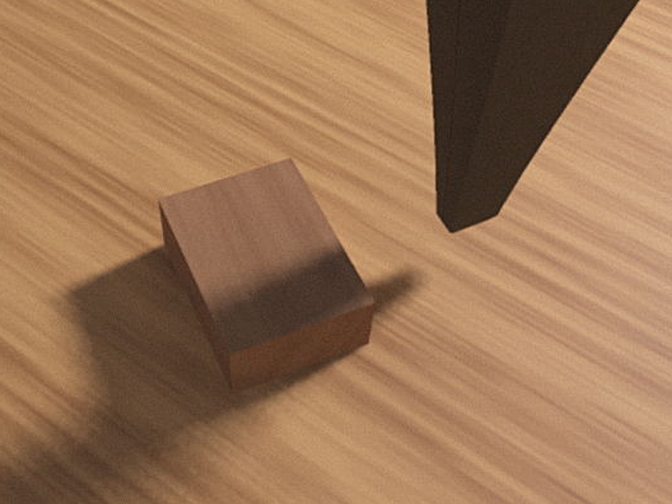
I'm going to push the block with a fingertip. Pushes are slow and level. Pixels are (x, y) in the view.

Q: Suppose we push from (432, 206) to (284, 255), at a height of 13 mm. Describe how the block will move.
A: It slides along with almost no turn.

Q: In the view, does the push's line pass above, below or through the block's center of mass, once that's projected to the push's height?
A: Through it

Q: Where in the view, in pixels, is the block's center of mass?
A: (262, 271)

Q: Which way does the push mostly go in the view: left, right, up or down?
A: left
